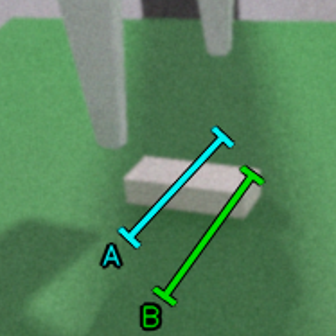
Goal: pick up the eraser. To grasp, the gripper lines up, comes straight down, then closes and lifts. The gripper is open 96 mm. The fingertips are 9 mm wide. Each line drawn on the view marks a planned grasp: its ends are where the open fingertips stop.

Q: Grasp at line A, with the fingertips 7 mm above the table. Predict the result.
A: It's held firmly, and lifts cleanly.
